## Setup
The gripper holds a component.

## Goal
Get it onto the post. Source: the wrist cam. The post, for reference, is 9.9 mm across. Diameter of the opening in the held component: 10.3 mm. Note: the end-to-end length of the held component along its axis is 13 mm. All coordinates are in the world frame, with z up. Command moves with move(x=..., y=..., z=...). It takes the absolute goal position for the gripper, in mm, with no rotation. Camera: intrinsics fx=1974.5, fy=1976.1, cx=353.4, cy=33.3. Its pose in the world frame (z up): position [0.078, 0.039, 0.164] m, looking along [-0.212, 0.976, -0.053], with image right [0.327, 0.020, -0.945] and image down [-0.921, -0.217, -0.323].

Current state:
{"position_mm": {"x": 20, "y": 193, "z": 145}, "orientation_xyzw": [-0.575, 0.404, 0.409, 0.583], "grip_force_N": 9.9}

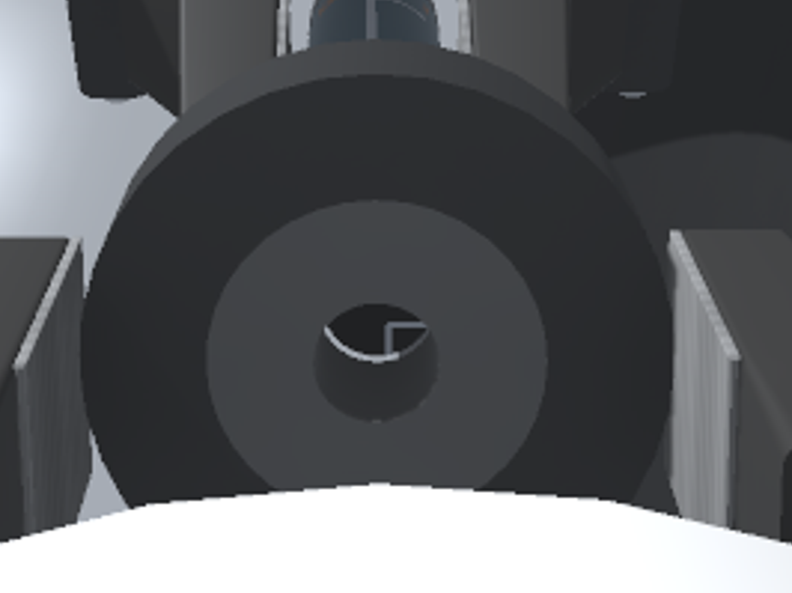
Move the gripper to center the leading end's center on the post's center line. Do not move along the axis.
move(x=20, y=193, z=145)
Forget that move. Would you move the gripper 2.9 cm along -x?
move(x=-9, y=193, z=145)
